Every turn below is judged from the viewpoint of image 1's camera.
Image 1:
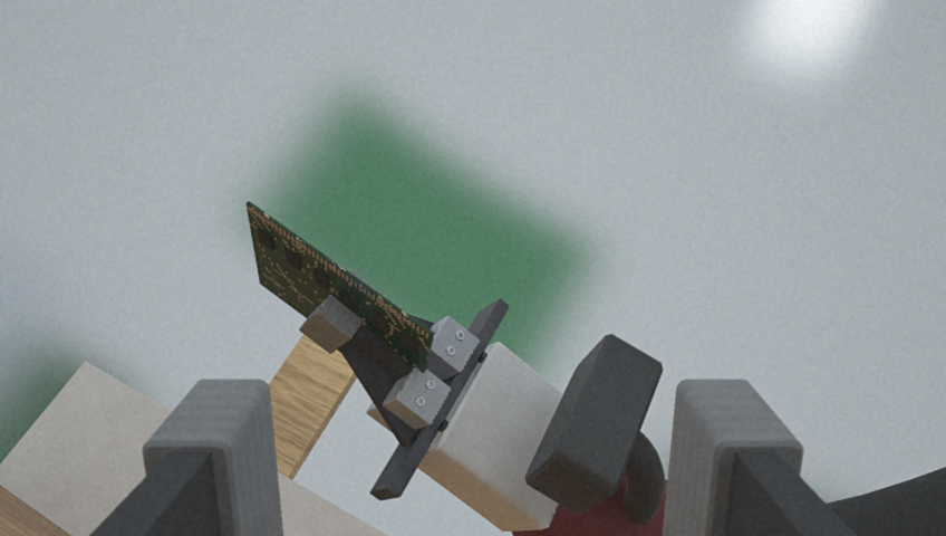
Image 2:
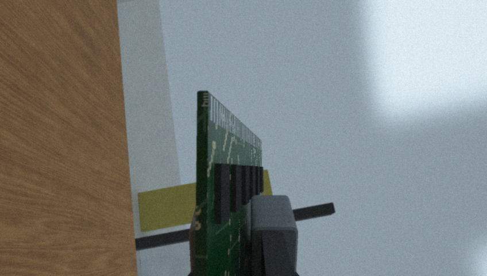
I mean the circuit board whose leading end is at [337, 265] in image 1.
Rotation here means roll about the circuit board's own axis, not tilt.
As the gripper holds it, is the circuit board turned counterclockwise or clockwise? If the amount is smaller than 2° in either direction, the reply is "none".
Clockwise
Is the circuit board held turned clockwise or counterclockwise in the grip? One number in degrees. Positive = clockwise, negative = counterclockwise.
+8
